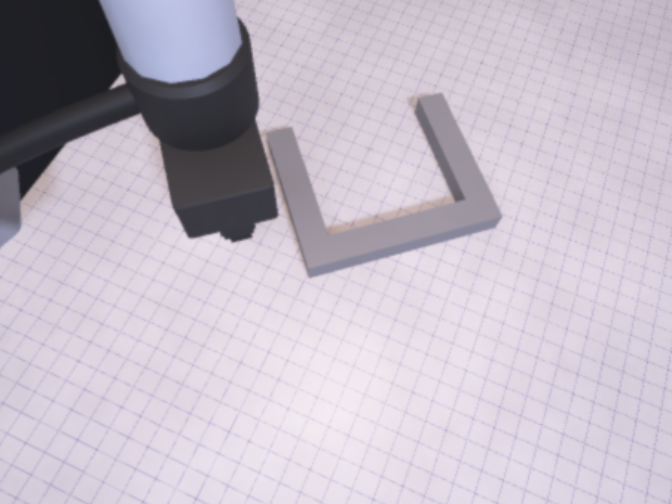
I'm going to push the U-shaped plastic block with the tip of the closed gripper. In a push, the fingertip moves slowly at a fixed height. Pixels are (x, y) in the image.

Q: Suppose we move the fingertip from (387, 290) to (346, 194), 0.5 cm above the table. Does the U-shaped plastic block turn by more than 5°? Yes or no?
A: Yes
